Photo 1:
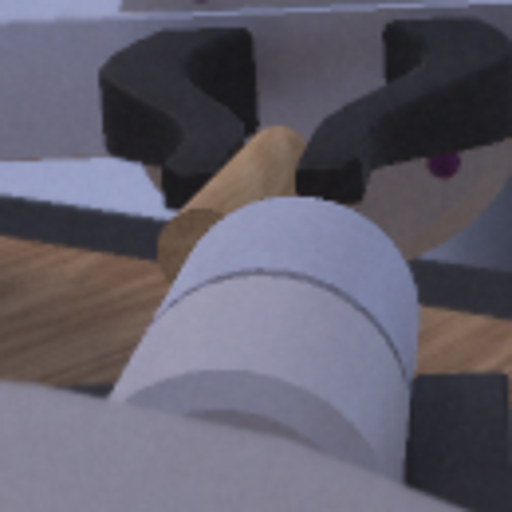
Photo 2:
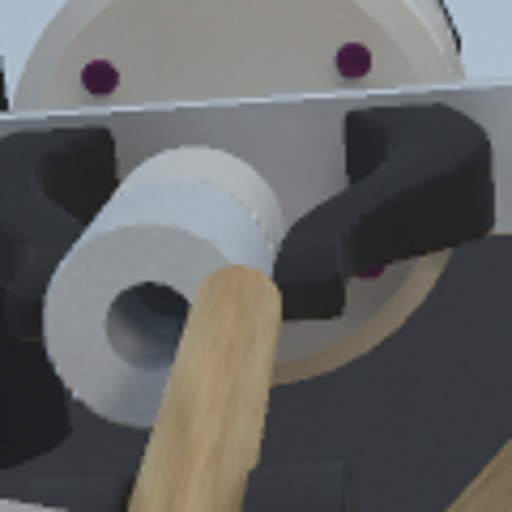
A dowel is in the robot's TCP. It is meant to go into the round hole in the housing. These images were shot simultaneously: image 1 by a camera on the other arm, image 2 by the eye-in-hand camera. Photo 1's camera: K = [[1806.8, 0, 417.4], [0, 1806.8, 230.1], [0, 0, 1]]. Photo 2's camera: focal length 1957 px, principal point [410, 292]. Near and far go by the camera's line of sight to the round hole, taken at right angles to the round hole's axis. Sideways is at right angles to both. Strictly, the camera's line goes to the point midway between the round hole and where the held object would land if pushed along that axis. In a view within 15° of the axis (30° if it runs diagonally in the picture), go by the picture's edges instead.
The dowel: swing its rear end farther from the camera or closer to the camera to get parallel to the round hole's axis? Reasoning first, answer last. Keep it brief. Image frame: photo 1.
Tip at [201, 252]
50 mm back along its center line: [273, 165]
If it were straight, that would be at [268, 130]
The difference has a component of 30.6 px farther from the camera
At about 8.84 px/mm, that's 30.6 / 8.84 = 3.5 mm
Its rear end leans asin(3.5 / 50) = 4° that way, so its tip points closer to the camera
Answer: Closer
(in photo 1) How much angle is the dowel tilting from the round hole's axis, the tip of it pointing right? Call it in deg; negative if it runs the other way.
-2
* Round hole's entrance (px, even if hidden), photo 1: [297, 313]
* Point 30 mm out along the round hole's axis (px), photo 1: [327, 218]
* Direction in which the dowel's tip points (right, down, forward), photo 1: [-0.04, 0.18, -0.98]
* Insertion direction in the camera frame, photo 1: [-0.03, 0.26, -0.97]
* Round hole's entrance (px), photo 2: [151, 326]
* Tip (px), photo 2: [238, 307]
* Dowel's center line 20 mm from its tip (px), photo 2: [217, 391]
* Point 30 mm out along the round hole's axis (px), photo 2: [102, 426]
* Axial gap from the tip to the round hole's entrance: 8.0 mm
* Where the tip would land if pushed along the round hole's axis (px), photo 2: [244, 286]
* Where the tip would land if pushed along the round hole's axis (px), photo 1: [186, 279]
